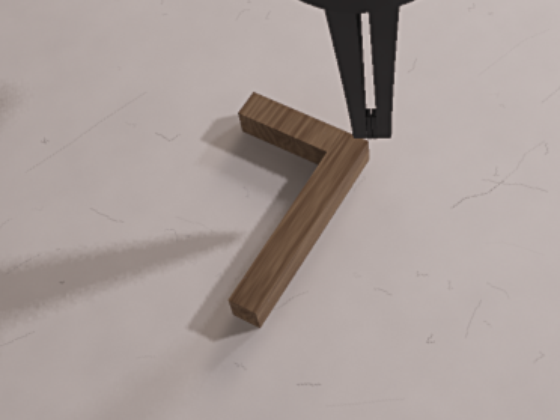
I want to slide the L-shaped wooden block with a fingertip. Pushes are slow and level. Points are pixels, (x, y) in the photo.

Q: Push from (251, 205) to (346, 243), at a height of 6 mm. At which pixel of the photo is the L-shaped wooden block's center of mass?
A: (298, 193)

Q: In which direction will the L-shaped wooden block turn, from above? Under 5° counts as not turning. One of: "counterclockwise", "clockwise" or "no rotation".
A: counterclockwise
